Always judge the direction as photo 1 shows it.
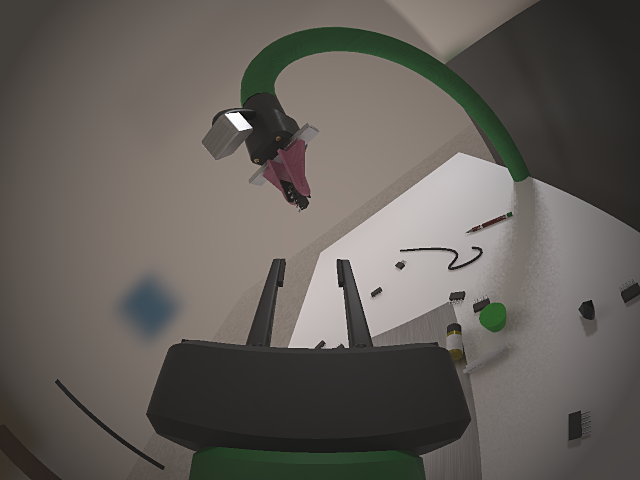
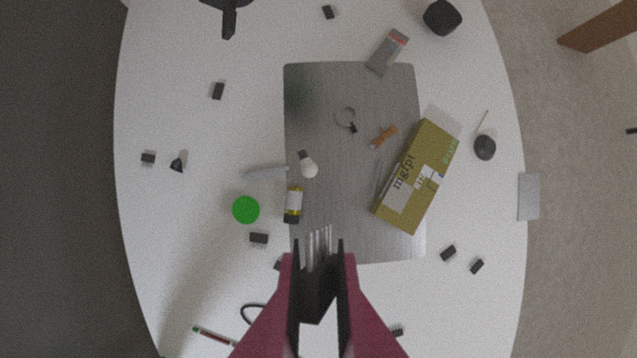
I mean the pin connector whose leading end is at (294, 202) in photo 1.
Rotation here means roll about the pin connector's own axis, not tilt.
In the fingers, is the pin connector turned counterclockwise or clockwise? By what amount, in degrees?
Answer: clockwise, 15°
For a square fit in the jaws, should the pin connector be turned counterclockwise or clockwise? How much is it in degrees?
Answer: counterclockwise, 15°
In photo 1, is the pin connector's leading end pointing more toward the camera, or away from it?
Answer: toward
